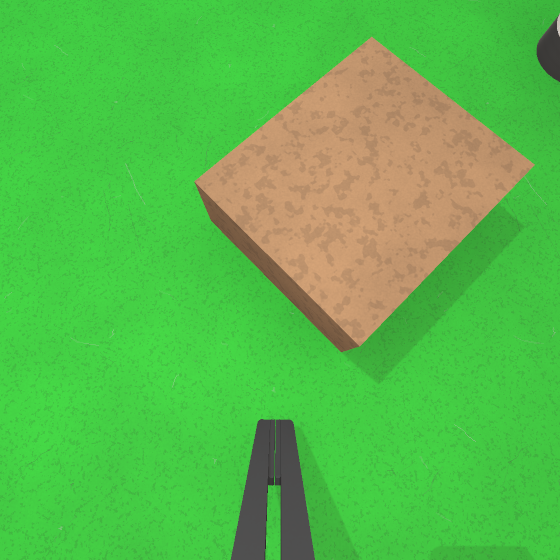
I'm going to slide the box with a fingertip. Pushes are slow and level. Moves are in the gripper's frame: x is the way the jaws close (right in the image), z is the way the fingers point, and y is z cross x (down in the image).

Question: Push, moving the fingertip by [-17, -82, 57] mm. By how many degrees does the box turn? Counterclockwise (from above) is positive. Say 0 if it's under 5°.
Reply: -21
